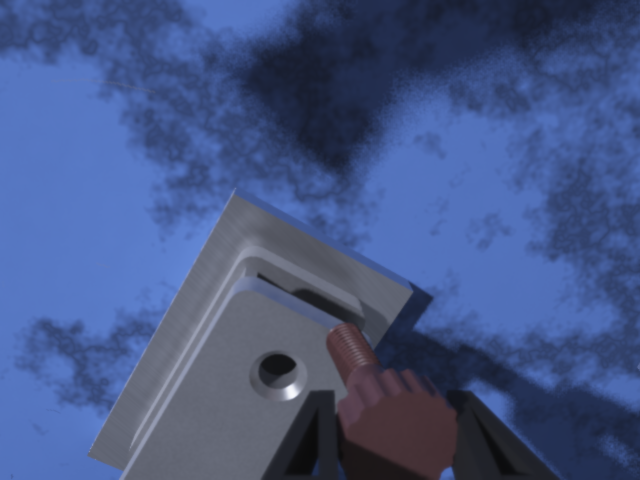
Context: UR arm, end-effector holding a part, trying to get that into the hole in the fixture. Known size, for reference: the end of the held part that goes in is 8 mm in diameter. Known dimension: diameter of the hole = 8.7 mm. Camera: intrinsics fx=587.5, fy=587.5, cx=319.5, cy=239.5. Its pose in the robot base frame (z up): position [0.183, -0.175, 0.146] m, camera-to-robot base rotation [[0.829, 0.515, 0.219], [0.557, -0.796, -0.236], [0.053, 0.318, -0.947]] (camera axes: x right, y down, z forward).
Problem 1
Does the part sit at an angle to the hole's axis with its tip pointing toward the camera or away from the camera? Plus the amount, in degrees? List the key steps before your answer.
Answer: Tip at (343, 339)
30 mm back along its center line: (391, 427)
If it were straight, that would be at (361, 431)
The difference has a component of 0.1 px away from the camera
At about 5.38 px/mm, that's 0.1 / 5.38 = 0.0 mm
Its tail end leans asin(0.0 / 30) = 0° that way
Answer: 0°
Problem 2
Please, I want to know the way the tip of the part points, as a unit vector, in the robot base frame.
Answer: [-0.13, -0.10, -0.99]
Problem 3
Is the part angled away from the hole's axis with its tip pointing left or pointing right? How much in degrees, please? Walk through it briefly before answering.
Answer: Tip at (343, 339)
30 mm back along its center line: (391, 427)
If it were straight, that would be at (361, 431)
The difference has a component of 30.6 px right
At about 6.37 px/mm, that's 30.6 / 6.37 = 4.8 mm
Its tail end leans asin(4.8 / 30) = 9° that way, so its tip points left
Answer: 9° left
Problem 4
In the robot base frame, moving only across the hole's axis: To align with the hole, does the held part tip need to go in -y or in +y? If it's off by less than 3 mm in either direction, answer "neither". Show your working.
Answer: Move right ≈ -14.2 mm, along [0.80, 0.61, 0.00]
Move away from the camera ≈ 9.1 mm, along [0.61, -0.80, 0.00]
y: -14.2 × 0.61 + 9.1 × -0.8 = -15.9 mm
Answer: -y
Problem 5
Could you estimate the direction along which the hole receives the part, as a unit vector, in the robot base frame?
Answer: [0.00, 0.00, -1.00]
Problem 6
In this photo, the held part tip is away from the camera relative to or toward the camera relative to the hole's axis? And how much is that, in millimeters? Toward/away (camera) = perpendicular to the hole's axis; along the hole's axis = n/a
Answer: 9.1 mm toward
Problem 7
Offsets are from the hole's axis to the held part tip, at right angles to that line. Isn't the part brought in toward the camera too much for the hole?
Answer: Yes
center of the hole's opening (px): (278, 376)
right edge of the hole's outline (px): (298, 374)
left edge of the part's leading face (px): (325, 342)
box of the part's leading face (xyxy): [325, 322, 361, 356]
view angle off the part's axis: 31°
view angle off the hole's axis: 32°
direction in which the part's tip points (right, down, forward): [-0.21, -0.30, 0.93]
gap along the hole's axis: 2.9 mm
